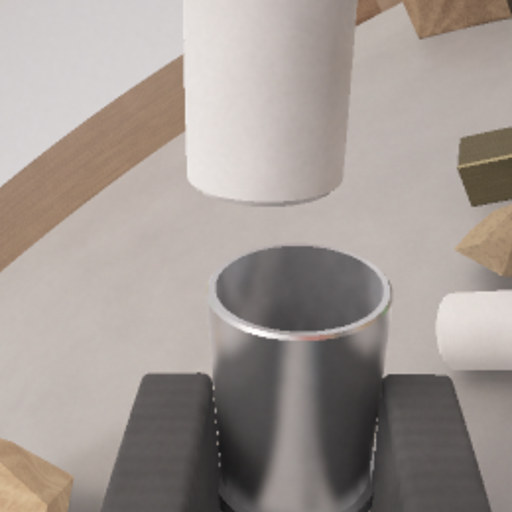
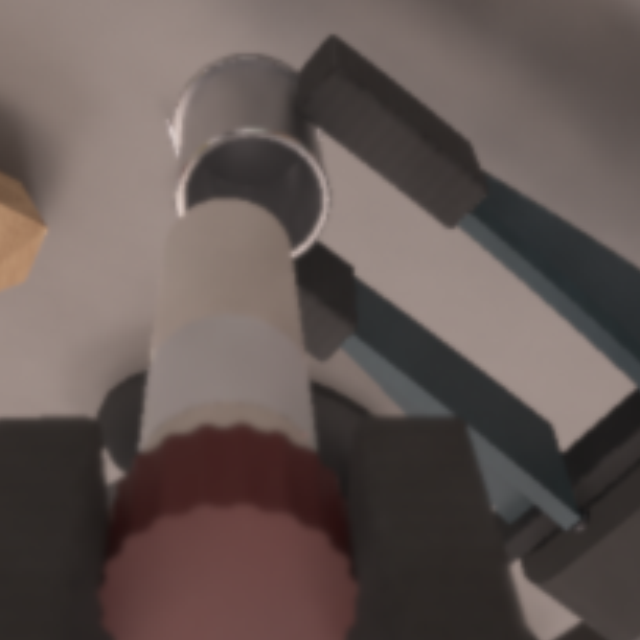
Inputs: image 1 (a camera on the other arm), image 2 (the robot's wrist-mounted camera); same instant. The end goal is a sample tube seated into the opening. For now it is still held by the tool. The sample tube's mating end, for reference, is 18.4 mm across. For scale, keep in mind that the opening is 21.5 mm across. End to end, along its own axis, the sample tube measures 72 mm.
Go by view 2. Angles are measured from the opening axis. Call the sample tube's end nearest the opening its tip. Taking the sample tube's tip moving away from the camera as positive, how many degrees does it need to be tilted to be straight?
-2°
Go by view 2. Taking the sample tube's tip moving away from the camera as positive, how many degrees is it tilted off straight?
2°
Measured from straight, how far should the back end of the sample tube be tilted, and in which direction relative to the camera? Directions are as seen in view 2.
2°, away from the camera
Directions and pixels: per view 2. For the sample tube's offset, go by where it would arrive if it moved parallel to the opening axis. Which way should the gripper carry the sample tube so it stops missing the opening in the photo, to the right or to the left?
It should carry it to the right.
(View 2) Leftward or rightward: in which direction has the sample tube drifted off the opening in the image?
Leftward
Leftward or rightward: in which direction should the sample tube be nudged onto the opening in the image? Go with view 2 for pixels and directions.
Rightward
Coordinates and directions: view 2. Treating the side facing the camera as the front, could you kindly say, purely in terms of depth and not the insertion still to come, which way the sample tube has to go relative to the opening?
Toward the front
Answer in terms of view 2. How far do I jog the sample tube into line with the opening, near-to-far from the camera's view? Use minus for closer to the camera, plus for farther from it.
-2.3 mm
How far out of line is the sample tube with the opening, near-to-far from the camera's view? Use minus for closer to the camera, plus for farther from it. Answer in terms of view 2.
+2.3 mm
